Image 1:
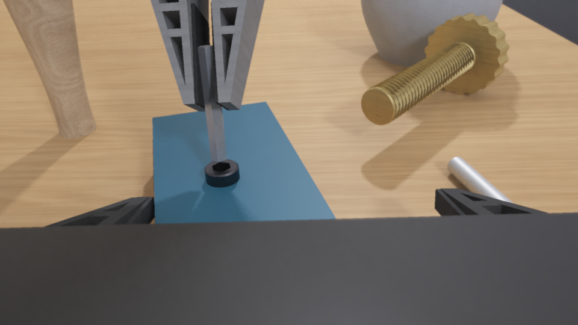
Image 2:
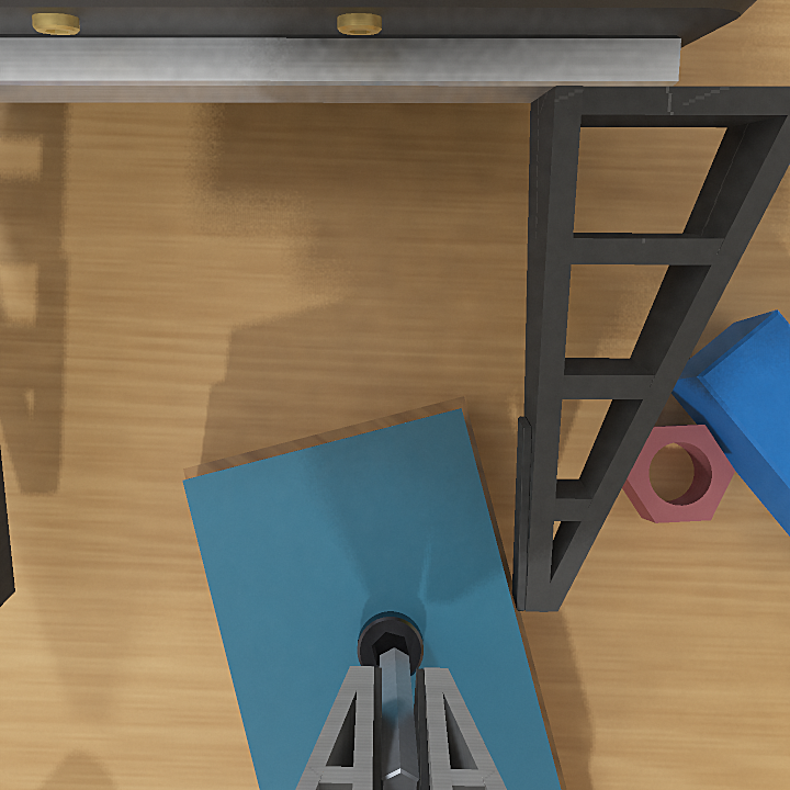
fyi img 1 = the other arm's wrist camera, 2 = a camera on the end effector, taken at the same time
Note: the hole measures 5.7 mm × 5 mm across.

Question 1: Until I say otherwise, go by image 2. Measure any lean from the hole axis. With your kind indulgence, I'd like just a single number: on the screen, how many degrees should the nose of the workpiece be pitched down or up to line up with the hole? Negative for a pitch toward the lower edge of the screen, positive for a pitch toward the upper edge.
-9.5°
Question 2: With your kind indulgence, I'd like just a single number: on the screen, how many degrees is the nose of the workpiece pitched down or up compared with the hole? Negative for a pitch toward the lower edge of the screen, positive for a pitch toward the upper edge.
+9.5°
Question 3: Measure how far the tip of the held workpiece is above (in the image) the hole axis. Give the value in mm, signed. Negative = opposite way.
-1
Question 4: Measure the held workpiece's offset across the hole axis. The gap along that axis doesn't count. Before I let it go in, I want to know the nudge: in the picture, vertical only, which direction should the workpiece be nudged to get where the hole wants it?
Up
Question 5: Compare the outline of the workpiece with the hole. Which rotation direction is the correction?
Counterclockwise
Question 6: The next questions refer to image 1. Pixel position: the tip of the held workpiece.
(219, 160)
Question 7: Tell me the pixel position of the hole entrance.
(221, 166)
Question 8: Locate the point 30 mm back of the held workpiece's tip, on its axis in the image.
(207, 52)
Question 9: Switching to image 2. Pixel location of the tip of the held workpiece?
(394, 662)
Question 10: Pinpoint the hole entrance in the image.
(390, 650)
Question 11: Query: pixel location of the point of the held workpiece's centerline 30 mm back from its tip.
(399, 781)
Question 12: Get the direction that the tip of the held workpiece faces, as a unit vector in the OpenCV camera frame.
[-0.02, -0.13, 0.99]
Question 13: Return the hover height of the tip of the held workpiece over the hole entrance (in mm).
1 mm
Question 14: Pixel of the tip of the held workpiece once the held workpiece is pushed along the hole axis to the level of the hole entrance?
(393, 660)
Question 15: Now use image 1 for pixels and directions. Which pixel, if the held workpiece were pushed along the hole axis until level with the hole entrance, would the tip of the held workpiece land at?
(220, 164)
